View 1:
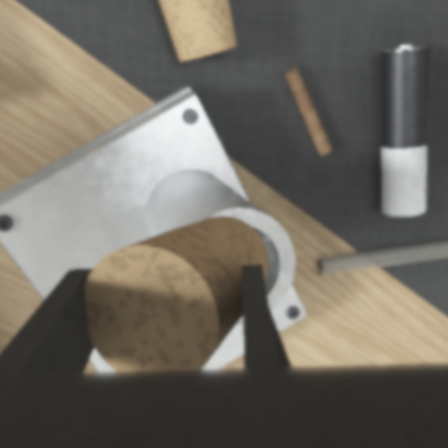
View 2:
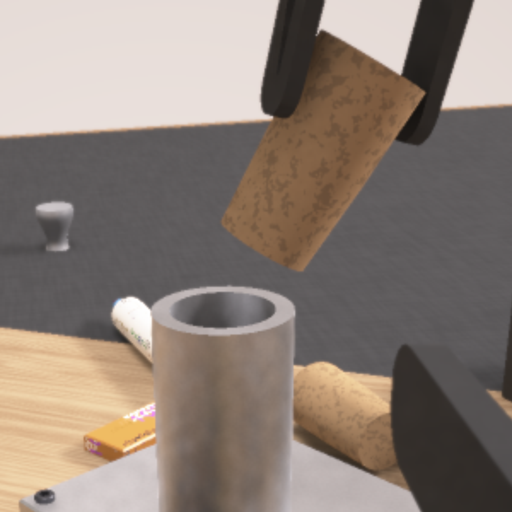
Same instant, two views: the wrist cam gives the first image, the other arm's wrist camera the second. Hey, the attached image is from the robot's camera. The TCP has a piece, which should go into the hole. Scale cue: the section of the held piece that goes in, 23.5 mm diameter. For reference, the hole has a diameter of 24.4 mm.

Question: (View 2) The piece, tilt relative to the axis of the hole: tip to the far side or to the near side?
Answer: Near side
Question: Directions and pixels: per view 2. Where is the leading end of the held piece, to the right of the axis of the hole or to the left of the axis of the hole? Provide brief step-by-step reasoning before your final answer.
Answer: Tip at (262, 245), hole at (222, 309)
Gap along the axis ≈ 16.5 mm
Pushed straight in, it lands at (261, 317)
Its miss has a component of 39.3 px right
Scale that way ≈ 4.44 px/mm
Offset = 39.3 / 4.44 = 8.9 mm
Answer: Right
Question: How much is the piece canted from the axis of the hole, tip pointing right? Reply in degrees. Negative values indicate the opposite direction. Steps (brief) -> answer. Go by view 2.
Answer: Tip at (262, 245)
30 mm back along its center line: (337, 120)
If it were straight, that would be at (263, 102)
The difference has a component of 75.4 px right
At about 4.9 px/mm, that's 75.4 / 4.9 = 15.4 mm
Its rear end leans asin(15.4 / 30) = 31° that way, so its tip points left
Answer: -31
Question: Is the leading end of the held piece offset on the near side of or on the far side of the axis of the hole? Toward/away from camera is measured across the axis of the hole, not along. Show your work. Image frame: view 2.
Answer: View 2: tip at (262, 245), hole at (222, 309)
View 1: tip at (226, 260), hole at (236, 269)
Let g be the gap along the axis, d the offset away from view 2's camera, and s the offset to the right in view 2
s ≈ 8.9 mm
In view 2 it looks 13.5 mm out along the axis: 0.94 g + 0.34 d - 0.01 s = 13.5
In view 1 it looks -0.6 mm across the axis (right is positive): -0.81 d - 0.59 s = -0.6
Solving: g = 16.5 mm, d = -5.7 mm
Answer: Near side
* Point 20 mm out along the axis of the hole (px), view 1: (258, 294)
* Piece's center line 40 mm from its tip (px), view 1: (156, 312)
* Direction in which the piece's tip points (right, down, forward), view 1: [0.26, -0.30, 0.92]
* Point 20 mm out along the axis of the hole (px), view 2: (221, 223)
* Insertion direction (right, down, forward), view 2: [0.03, 0.90, 0.44]
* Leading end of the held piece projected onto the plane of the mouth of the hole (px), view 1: (211, 241)
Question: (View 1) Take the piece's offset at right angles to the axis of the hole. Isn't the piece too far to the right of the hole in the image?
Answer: No
